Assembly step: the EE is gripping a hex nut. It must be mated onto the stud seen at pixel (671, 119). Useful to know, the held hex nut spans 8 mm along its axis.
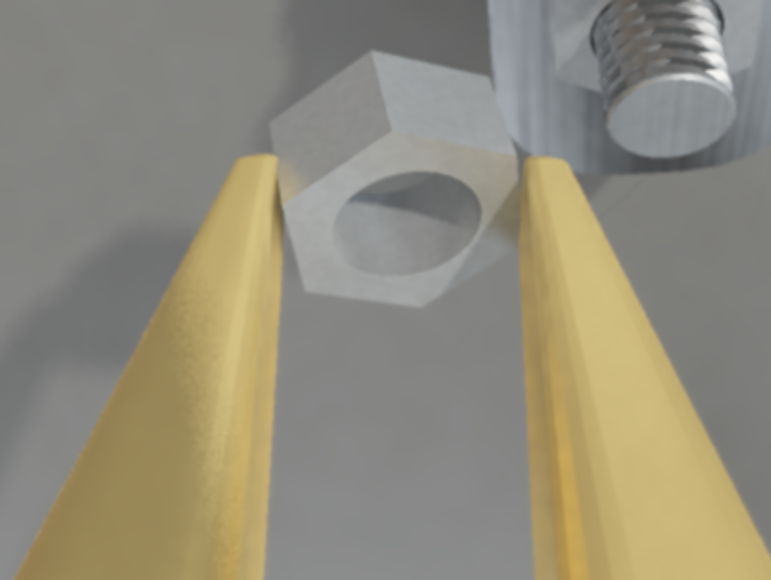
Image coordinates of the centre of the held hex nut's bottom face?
(386, 142)
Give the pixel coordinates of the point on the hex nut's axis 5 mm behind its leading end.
(398, 190)
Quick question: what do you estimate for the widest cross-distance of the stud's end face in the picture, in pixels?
130 px
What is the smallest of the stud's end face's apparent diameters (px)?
80 px
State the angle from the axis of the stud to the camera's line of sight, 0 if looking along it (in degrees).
51°
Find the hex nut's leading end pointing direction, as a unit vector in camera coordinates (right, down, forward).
[-0.18, -0.70, 0.69]
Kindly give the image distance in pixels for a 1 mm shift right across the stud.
13.5
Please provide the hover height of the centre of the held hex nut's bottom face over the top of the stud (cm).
0.2 cm
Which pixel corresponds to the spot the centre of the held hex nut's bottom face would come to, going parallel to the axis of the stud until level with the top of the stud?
(386, 120)
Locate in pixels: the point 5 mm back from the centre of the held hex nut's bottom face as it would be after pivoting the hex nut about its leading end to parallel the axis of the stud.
(385, 196)
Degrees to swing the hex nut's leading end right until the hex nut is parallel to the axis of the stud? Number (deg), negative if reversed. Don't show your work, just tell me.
11
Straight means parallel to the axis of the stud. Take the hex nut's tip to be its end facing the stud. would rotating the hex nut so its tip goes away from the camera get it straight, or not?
no
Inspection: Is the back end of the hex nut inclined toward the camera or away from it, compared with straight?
The back end is inclined 6° toward the camera.
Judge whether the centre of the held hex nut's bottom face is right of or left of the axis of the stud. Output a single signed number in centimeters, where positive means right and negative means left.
-2.1
